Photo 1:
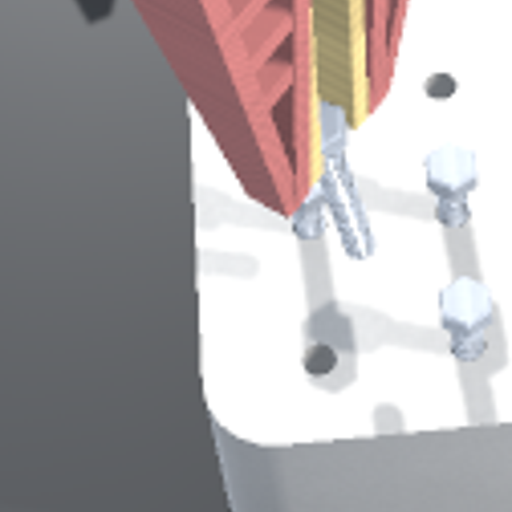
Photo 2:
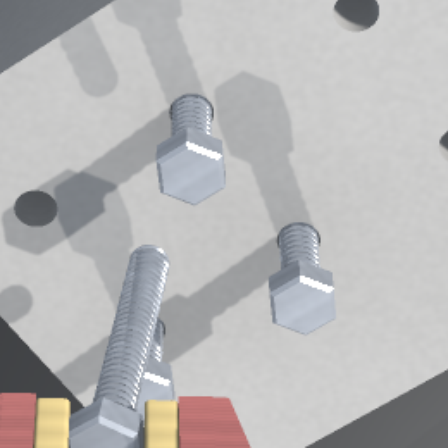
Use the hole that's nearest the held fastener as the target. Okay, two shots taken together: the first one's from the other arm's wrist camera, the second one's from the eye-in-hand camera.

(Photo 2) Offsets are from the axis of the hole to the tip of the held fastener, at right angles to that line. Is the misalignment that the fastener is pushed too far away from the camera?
No
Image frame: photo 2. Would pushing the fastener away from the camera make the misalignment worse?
No
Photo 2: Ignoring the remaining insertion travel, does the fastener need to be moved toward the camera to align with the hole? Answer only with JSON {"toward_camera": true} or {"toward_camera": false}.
{"toward_camera": false}
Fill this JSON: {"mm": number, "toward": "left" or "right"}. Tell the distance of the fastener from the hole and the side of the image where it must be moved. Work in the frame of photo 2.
{"mm": 9, "toward": "left"}
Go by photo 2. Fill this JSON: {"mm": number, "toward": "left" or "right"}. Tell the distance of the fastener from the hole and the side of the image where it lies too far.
{"mm": 9, "toward": "right"}
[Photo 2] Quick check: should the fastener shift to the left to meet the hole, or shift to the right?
It should shift to the left.
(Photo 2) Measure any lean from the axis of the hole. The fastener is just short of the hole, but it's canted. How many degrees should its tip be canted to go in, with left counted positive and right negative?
+6.3°
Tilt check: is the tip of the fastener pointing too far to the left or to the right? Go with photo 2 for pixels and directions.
right
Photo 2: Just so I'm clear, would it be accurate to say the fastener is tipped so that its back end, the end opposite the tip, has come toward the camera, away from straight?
Yes
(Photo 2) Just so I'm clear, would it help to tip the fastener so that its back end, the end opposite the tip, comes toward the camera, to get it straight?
No
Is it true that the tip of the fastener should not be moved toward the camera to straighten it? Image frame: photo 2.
No
